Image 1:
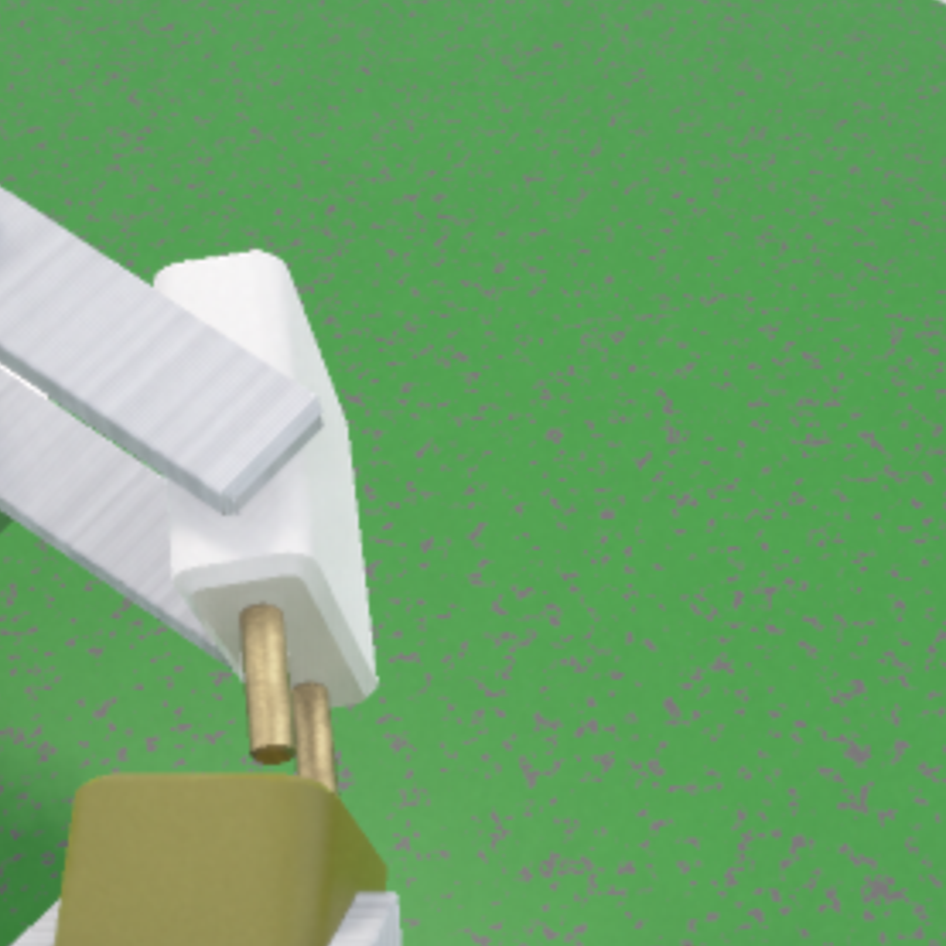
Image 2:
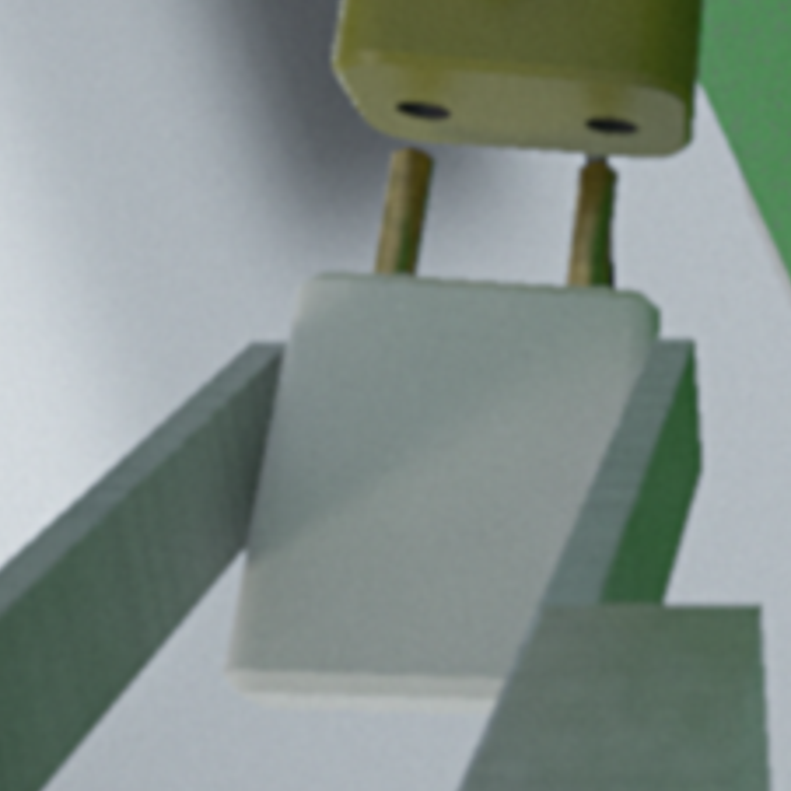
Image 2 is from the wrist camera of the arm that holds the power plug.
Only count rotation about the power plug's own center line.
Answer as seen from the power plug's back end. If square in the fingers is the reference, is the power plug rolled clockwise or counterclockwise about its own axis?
clockwise
